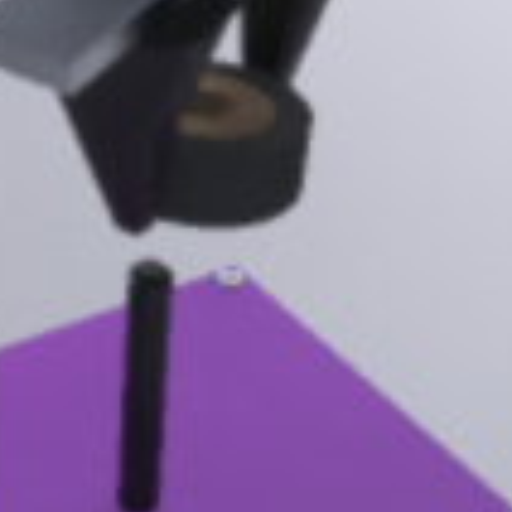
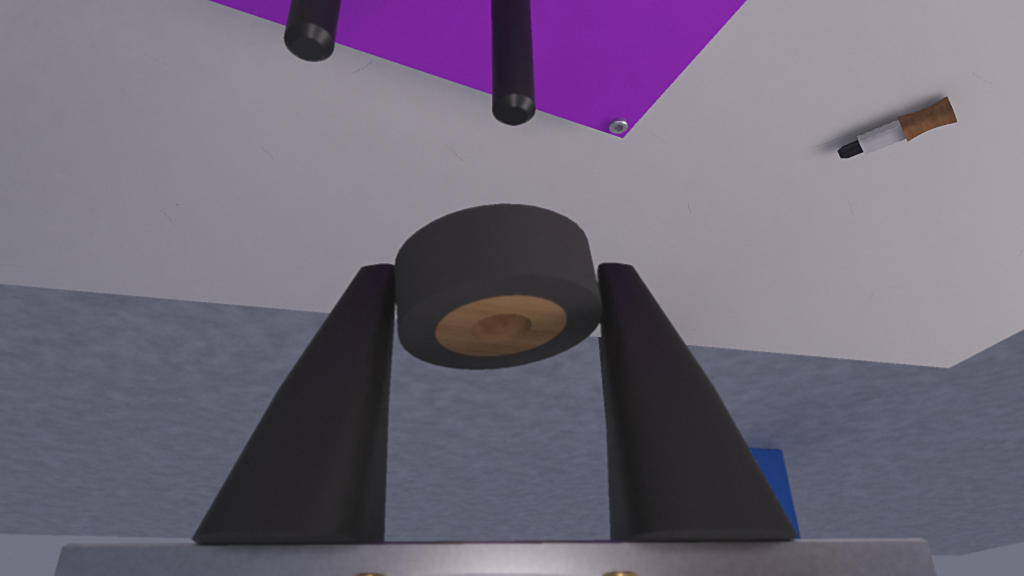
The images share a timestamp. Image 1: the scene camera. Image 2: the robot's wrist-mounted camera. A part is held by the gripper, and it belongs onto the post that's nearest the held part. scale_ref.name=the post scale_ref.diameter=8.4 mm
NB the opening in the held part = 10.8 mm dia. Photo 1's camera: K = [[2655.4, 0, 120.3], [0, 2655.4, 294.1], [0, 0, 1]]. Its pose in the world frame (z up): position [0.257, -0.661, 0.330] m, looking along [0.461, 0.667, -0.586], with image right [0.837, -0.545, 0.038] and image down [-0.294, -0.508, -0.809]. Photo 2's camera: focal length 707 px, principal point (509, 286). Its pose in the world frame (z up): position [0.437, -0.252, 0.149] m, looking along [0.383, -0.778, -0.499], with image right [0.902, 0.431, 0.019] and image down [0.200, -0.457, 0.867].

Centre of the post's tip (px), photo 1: (151, 266)
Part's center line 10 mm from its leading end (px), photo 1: (204, 127)
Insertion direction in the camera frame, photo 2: [-0.02, -0.87, 0.50]
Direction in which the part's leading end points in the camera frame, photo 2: [-0.13, -0.86, 0.49]
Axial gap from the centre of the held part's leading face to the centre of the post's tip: 26 mm

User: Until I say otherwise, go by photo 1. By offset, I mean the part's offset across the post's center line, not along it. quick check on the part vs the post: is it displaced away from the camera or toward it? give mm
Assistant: toward the camera, 9 mm

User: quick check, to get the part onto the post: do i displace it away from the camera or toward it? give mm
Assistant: away from the camera, 9 mm
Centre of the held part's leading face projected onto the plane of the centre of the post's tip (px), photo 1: (189, 299)
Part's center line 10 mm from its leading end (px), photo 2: (498, 306)
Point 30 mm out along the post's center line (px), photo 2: (518, 247)

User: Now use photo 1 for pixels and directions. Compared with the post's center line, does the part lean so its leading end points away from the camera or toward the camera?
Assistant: Toward
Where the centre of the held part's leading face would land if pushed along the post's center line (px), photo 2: (491, 153)
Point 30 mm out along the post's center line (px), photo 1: (158, 126)
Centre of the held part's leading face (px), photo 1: (197, 179)
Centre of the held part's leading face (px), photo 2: (492, 259)

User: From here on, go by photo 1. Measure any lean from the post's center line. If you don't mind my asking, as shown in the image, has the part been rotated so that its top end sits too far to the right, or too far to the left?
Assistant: Its top end sits 3° too far to the right.

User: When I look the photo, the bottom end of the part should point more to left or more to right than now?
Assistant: right
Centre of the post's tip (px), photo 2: (514, 116)
